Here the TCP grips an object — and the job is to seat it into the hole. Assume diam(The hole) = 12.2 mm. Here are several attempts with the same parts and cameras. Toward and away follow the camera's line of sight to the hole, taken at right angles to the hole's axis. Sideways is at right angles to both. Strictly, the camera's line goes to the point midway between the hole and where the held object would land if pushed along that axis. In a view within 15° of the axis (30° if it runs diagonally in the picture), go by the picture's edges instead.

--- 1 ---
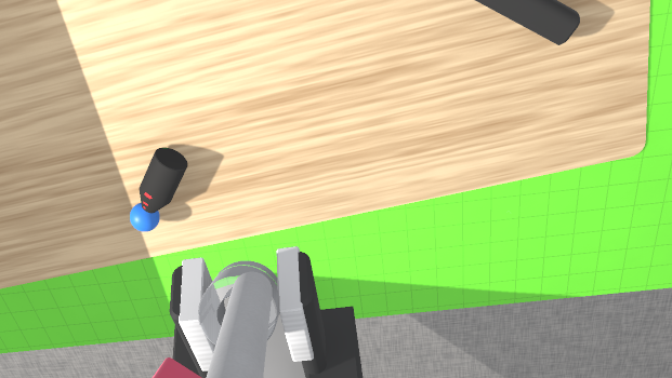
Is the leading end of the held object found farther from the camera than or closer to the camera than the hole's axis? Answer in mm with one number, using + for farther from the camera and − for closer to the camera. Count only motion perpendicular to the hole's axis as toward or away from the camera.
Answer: -11.6
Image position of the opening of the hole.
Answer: [237, 315]
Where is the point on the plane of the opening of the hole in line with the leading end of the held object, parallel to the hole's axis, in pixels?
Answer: [256, 281]
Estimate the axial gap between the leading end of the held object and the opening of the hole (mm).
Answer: 11.1

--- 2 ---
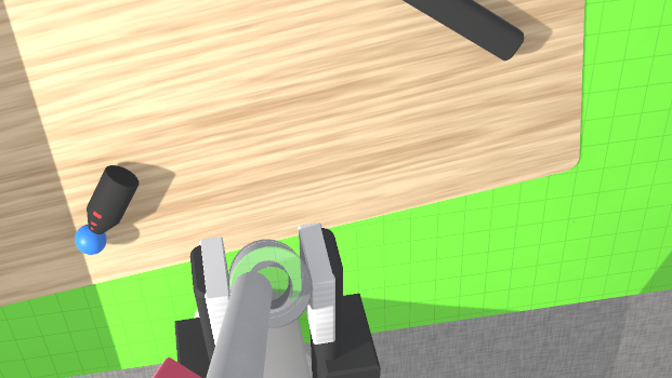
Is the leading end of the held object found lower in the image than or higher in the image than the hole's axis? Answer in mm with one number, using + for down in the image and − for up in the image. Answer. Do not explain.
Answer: +0.1
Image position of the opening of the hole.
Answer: [271, 288]
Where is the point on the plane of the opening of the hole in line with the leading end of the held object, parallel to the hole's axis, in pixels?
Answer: [251, 288]
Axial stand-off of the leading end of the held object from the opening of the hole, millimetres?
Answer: Unclear when looking along the axis: about 0 to 18 mm. A look from the side would settle it.

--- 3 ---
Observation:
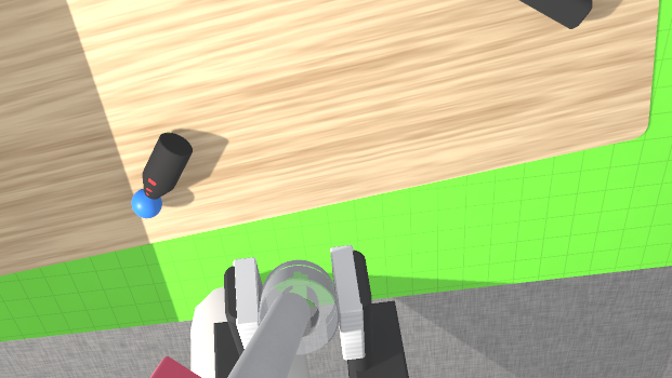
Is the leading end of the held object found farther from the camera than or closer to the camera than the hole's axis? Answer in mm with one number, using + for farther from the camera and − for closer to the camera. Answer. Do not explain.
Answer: -4.4
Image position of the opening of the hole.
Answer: [298, 317]
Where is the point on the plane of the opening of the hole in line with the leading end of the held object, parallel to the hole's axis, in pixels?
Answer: [290, 302]
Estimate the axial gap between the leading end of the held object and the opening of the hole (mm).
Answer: 8.4

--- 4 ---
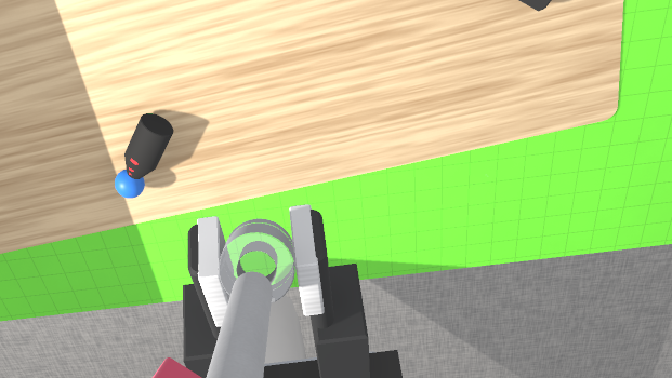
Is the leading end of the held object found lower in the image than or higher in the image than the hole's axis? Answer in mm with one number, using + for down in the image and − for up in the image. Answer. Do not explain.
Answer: 0.0
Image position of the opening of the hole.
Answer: [256, 270]
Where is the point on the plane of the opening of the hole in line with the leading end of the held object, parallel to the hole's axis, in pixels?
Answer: [256, 270]
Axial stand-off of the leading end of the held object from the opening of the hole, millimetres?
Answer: Unclear when looking along the axis: about 14 to 39 mm. A look from the side would settle it.

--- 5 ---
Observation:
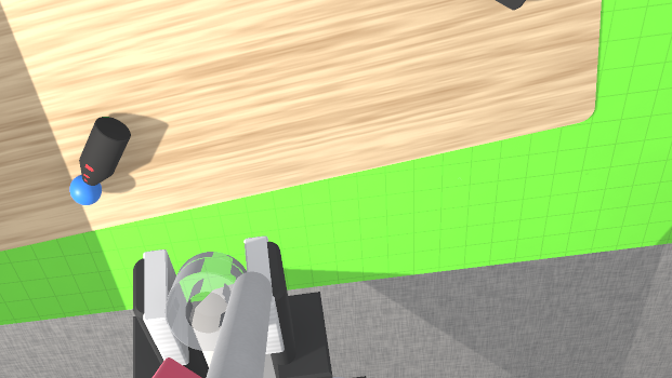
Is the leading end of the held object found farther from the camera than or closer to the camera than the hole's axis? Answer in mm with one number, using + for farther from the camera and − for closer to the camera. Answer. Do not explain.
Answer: -8.4
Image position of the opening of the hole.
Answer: [207, 312]
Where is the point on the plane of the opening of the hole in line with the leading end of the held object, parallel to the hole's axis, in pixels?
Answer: [252, 290]
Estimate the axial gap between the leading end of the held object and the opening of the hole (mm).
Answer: 0.4

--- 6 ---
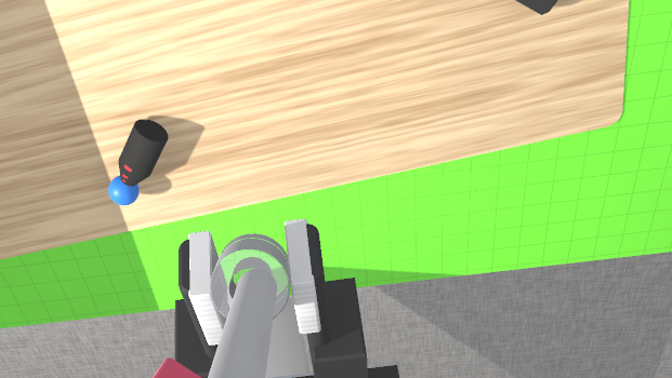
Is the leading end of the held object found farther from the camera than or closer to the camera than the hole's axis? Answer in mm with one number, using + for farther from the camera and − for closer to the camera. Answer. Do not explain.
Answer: -4.1
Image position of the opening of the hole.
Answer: [249, 288]
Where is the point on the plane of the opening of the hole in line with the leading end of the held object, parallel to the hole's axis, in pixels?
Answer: [259, 276]
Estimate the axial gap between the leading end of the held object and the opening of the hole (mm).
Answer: 12.0

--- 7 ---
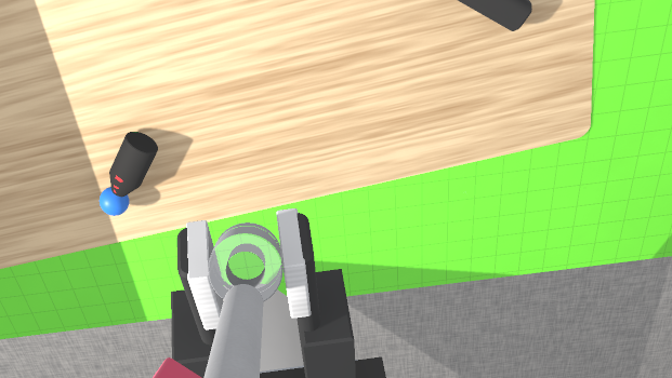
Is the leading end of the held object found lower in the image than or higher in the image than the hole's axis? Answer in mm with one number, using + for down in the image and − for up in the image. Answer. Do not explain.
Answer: +3.2
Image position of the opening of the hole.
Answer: [245, 270]
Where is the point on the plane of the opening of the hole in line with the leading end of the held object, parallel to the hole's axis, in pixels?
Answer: [246, 280]
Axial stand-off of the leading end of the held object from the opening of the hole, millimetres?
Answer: Unclear when looking along the axis: about 19 to 44 mm. A look from the side would settle it.

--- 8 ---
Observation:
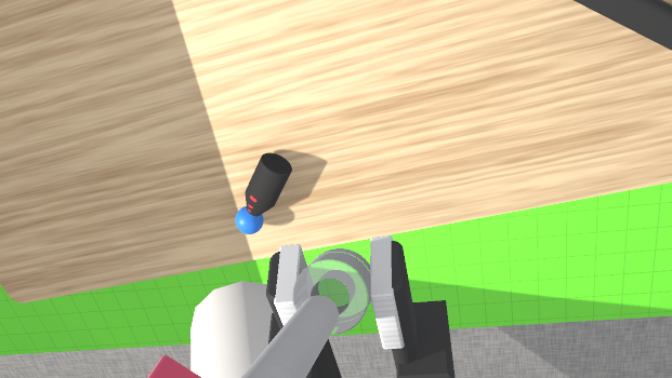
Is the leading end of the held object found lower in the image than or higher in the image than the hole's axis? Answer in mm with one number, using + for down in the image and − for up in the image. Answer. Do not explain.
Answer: -0.2
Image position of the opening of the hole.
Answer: [329, 297]
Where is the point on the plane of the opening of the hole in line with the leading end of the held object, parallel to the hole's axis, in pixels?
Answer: [331, 297]
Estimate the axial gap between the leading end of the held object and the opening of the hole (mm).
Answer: 22.8
